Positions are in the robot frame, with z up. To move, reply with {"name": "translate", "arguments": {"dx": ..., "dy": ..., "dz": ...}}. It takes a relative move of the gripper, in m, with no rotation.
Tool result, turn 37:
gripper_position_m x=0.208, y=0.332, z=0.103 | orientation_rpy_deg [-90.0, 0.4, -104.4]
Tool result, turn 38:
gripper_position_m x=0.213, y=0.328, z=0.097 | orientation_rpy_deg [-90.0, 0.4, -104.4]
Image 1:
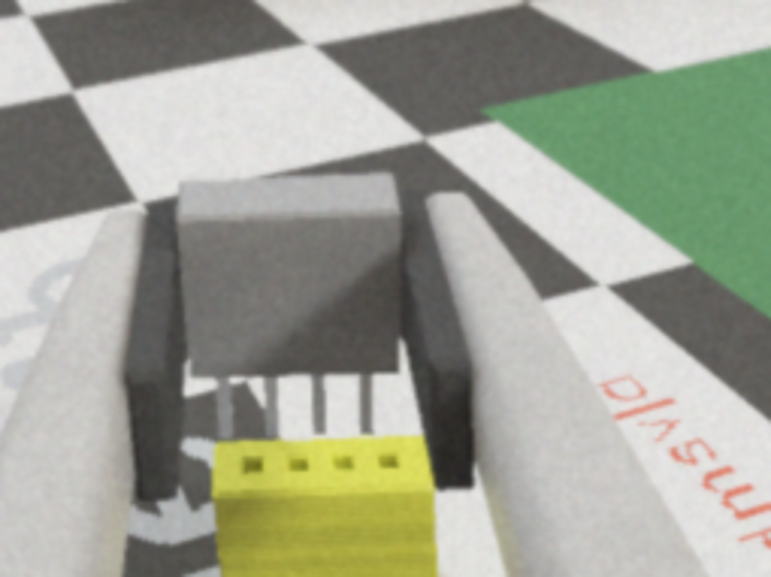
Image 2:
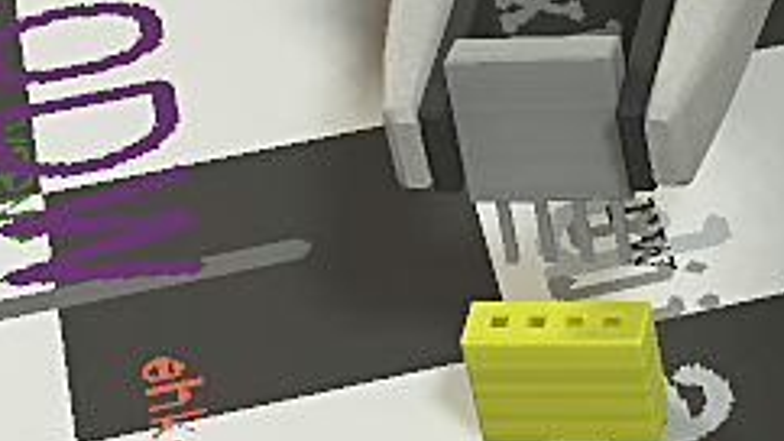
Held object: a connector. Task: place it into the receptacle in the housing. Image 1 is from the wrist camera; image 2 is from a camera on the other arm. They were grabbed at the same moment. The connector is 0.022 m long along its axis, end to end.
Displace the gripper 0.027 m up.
{"name": "translate", "arguments": {"dx": 0.000, "dy": 0.000, "dz": 0.027}}
